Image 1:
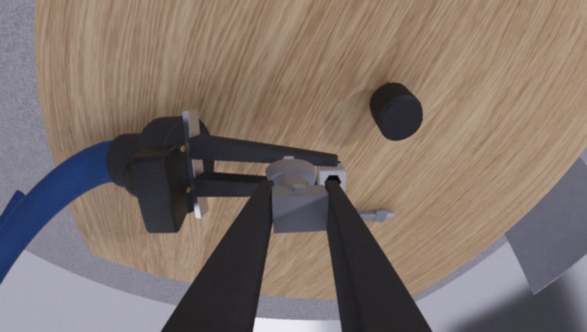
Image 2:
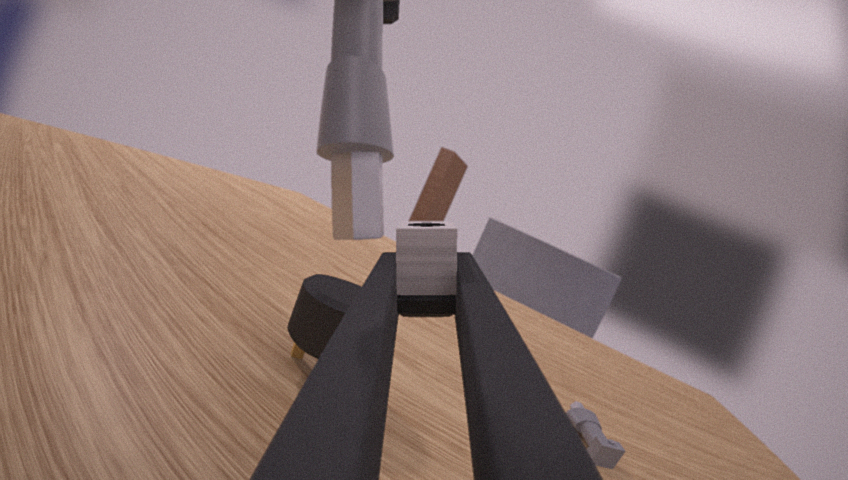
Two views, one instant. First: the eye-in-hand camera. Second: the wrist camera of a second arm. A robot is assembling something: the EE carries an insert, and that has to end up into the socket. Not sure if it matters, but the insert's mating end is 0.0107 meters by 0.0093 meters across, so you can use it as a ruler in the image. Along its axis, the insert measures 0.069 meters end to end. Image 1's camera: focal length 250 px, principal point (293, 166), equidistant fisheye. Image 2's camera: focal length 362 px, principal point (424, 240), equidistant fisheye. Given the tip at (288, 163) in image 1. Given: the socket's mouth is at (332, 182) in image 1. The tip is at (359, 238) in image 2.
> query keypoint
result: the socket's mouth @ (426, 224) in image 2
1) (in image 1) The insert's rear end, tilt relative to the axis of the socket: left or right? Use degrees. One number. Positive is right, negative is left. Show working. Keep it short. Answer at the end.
Tip at (288, 163)
50 mm back along its center line: (296, 195)
If it were straight, that would be at (287, 197)
The difference has a component of 8.9 px right
At about 2.3 px/mm, that's 8.9 / 2.3 = 3.9 mm
Its rear end leans asin(3.9 / 50) = 4° that way, so its tip points left
=> 4

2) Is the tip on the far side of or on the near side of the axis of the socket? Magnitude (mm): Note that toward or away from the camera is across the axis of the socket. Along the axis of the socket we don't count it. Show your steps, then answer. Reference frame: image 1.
Image 1: tip at (288, 163), socket at (332, 182)
Image 2: tip at (359, 238), socket at (426, 224)
Let g be the gap along the axis, d the offset away from image 1's camera, and s the offset to the right in image 1
s ≈ -24.7 mm
In image 1 it looks -21.4 mm out along the axis: 0.4 g + 0.9 d + 0.17 s = -21.4
In image 2 it looks -2.6 mm out along the axis: 0.99 g + 0.02 d + 0.11 s = -2.6
Solving: g = 0.5 mm, d = -19.3 mm
=> 19.3 mm to the near side

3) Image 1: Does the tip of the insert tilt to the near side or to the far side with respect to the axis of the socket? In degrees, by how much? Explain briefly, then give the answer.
If it were straight, the insert would be seen about 17° from end-on
It's seen about 16° from end-on
Its rear end leans 17 - 16 = 1° to the near side, so its tip points to the far side
=> 1° to the far side

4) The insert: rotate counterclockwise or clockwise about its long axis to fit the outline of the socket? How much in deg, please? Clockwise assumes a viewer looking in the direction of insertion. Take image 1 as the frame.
0°

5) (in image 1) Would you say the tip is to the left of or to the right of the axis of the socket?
left

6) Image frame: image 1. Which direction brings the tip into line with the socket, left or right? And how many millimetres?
24.7 mm right
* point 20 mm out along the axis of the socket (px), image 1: (338, 195)
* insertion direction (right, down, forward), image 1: [-0.01, -0.31, 0.95]
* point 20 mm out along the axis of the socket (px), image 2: (426, 150)
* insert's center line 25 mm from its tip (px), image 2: (357, 112)
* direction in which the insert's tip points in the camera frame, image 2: [0.02, 1.00, 0.08]
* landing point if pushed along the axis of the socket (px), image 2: (359, 240)
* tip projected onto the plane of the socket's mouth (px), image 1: (288, 163)
